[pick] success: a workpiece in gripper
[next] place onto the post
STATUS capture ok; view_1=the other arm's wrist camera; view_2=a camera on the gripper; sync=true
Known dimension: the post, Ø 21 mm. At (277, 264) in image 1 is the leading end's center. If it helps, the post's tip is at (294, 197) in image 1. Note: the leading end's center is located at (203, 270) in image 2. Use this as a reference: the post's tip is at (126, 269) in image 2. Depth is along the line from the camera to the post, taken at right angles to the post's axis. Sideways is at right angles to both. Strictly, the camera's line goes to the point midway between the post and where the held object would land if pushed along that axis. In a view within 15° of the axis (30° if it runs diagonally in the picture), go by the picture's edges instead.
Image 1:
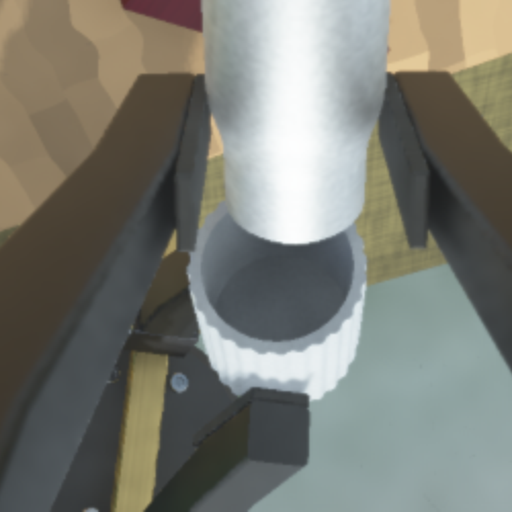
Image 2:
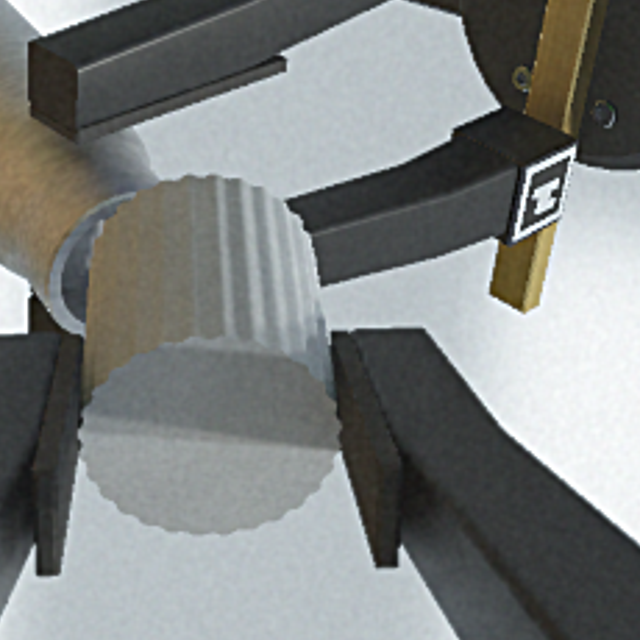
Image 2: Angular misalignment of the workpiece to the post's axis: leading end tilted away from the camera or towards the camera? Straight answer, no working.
Away

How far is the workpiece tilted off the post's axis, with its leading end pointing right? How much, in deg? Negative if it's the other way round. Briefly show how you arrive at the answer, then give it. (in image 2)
Leading end at (203, 270)
30 mm back along its center line: (210, 439)
If it were straight, that would be at (338, 417)
The difference has a component of 110.0 px left
At about 9.79 px/mm, that's 110.0 / 9.79 = 11.2 mm
Its back end leans asin(11.2 / 30) = 22° that way, so its leading end points right
Final answer: +22
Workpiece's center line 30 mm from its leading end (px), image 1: (281, 327)
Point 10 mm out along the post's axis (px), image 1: (294, 247)
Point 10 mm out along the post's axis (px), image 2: (163, 312)
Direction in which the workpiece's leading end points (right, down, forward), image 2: [-0.05, -0.55, 0.84]
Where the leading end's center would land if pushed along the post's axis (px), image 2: (175, 239)
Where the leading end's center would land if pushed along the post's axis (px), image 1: (277, 226)
